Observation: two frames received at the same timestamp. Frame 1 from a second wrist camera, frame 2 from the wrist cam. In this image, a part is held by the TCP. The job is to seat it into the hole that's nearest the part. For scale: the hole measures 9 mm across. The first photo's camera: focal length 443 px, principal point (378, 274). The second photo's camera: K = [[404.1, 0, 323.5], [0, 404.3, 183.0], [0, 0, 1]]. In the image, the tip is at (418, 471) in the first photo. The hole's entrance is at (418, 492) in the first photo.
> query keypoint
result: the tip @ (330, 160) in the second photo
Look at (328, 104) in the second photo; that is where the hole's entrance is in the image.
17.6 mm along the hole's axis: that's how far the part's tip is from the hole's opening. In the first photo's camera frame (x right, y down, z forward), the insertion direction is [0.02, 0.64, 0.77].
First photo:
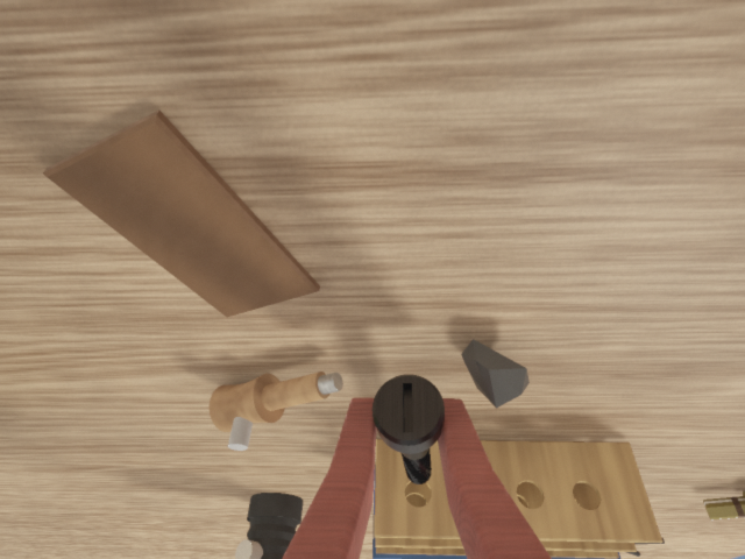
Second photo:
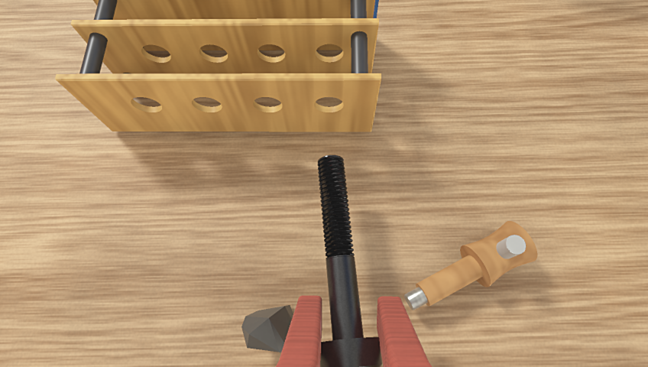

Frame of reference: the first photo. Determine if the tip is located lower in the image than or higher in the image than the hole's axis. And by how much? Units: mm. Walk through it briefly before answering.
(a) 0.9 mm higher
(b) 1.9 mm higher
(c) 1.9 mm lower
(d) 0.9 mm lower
Tip at (418, 471), hole at (418, 492)
Gap along the axis ≈ 17.6 mm
Pushed straight in, it lands at (416, 486)
Its miss has a component of 6.1 px up in the image
Scale that way ≈ 3.19 px/mm
Offset = 6.1 / 3.19 = 1.9 mm
Answer: b
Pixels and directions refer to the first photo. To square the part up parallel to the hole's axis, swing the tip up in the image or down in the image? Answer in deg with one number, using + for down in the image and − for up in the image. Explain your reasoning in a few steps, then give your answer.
Tip at (418, 471)
50 mm back along its center line: (409, 417)
If it were straight, that would be at (431, 405)
The difference has a component of 11.1 px down in the image
At about 4.39 px/mm, that's 11.1 / 4.39 = 2.5 mm
Its rear end leans asin(2.5 / 50) = 3° that way, so its tip points up in the image
Answer: 3
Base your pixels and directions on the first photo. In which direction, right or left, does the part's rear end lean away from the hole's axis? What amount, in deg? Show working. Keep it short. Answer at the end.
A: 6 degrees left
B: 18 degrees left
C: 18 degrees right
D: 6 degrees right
Tip at (418, 471)
50 mm back along its center line: (409, 417)
If it were straight, that would be at (431, 405)
The difference has a component of 22.2 px left
At about 4.53 px/mm, that's 22.2 / 4.53 = 4.9 mm
Its rear end leans asin(4.9 / 50) = 6° that way, so its tip points right
Answer: A
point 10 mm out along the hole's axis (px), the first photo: (419, 484)
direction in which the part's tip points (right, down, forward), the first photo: [0.11, 0.59, 0.80]
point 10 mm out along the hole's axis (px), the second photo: (328, 134)
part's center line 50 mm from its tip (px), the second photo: (348, 342)
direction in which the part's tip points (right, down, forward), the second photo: [-0.08, -0.91, 0.40]
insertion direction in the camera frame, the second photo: [0.01, -0.94, 0.35]
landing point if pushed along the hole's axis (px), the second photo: (330, 108)
